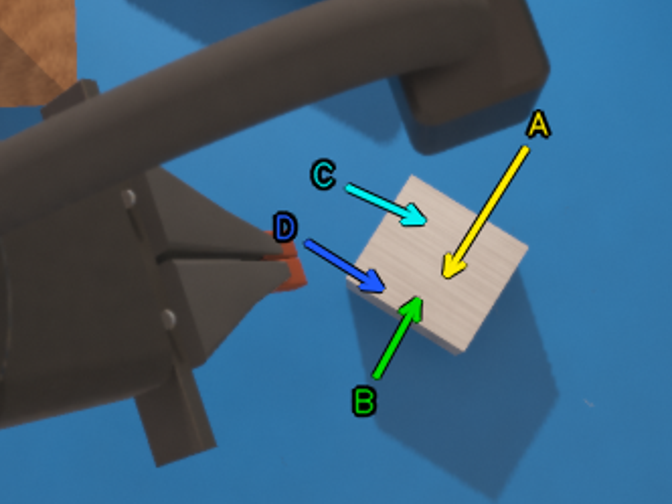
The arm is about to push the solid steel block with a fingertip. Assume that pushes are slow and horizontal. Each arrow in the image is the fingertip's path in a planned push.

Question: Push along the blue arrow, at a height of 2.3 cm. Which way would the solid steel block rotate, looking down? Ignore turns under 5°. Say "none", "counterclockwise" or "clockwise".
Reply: counterclockwise
